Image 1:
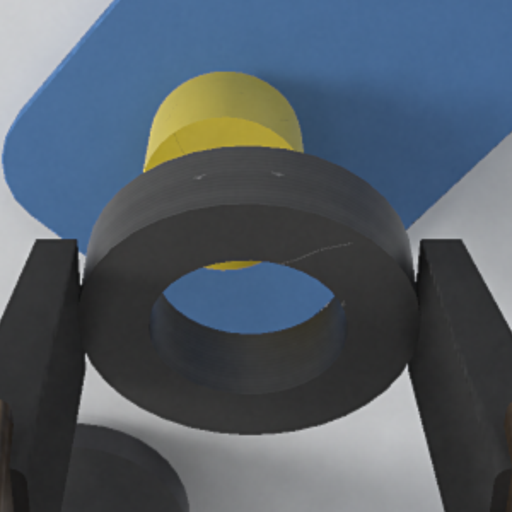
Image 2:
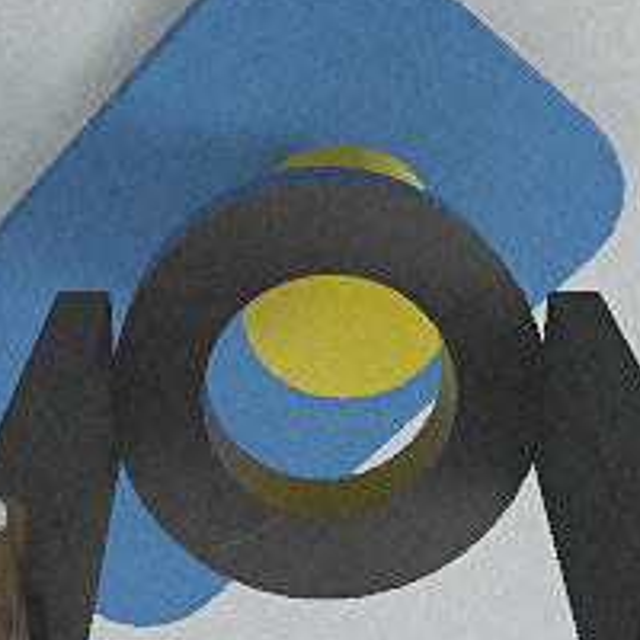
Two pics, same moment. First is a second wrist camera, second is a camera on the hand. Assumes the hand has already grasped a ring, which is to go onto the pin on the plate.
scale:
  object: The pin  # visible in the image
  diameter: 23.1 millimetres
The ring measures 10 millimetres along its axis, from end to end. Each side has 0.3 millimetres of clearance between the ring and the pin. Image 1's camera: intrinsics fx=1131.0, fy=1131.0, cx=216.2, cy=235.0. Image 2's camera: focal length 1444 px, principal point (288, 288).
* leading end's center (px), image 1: (248, 270)
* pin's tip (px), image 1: (224, 196)
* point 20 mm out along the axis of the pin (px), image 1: (223, 265)
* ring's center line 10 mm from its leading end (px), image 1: (247, 330)
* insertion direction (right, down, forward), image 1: [0.02, -0.45, 0.89]
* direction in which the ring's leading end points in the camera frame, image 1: [0.03, -0.69, 0.73]
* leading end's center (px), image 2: (323, 367)
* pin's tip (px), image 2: (347, 311)
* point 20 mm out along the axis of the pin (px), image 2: (357, 416)
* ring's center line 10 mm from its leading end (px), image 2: (329, 398)
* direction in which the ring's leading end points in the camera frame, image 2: [-0.03, -0.23, 0.97]
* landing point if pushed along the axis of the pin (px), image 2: (318, 287)
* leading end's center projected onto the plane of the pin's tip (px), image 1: (247, 216)

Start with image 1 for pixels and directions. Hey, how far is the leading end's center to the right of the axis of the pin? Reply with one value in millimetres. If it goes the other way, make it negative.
+3

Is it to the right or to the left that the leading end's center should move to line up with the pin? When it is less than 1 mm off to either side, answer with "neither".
left

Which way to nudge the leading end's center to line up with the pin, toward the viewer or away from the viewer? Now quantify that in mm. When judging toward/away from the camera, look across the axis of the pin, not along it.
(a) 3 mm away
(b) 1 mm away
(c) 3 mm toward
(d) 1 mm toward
c

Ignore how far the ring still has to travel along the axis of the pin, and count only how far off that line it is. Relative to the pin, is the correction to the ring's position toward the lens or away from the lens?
Toward the lens

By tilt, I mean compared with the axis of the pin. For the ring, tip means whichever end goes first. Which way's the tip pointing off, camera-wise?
Toward the camera.

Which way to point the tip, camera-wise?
Away from the camera.

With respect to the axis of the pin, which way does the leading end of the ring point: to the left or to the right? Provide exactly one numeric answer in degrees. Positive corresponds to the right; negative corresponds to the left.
+1
